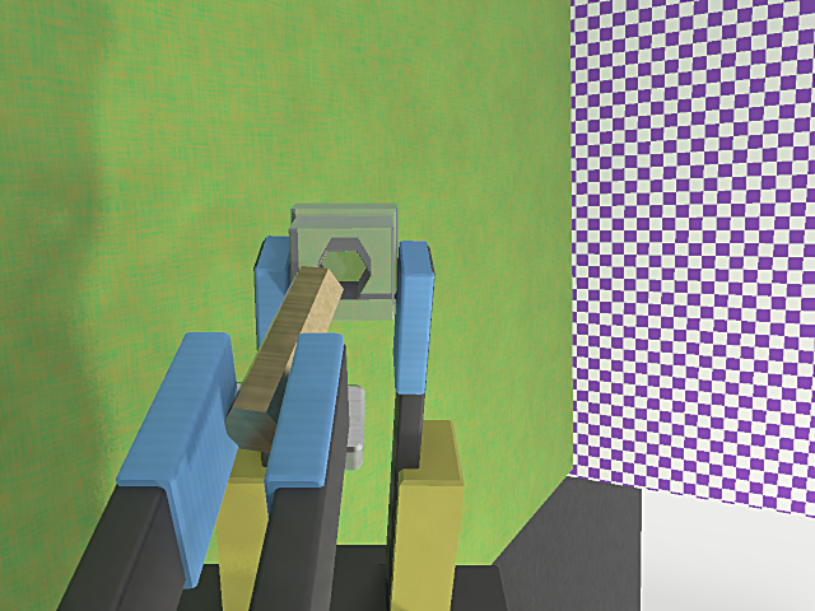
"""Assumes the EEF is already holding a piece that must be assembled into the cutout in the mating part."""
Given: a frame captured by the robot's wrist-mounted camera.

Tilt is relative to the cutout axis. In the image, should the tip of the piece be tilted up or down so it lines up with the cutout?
down

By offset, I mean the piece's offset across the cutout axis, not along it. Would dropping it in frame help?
Yes

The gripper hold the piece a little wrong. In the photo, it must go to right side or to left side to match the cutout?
Right side

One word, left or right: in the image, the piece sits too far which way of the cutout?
left

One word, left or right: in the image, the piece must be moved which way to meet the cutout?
right

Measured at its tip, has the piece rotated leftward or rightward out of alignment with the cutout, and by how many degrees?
Rightward, 12°

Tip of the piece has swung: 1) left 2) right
2
